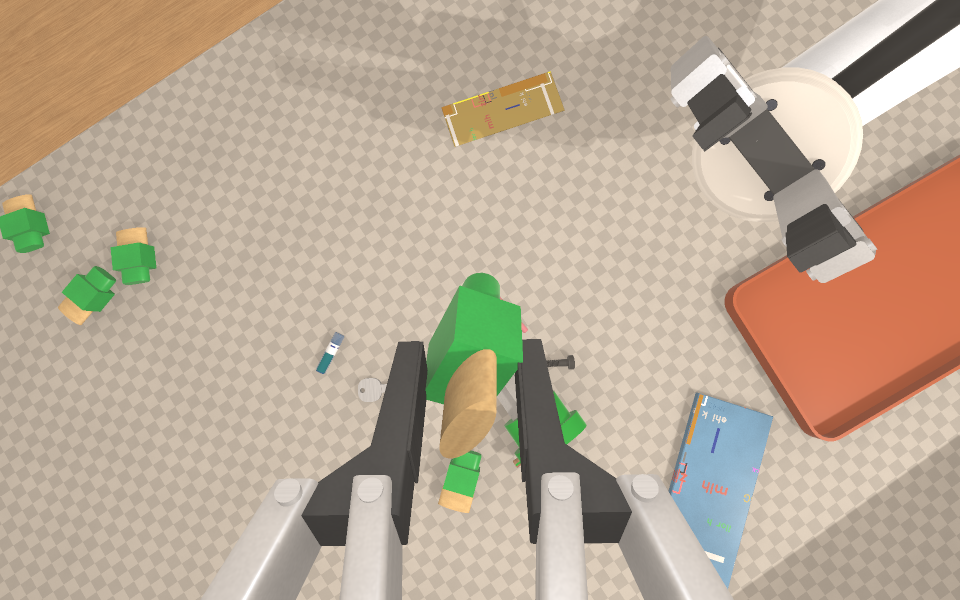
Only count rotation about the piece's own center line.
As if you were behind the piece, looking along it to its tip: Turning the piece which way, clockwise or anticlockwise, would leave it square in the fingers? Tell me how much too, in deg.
anticlockwise, 25 deg
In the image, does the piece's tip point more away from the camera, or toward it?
away
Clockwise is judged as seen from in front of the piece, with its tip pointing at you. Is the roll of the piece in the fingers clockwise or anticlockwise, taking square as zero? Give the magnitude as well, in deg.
anticlockwise, 25 deg
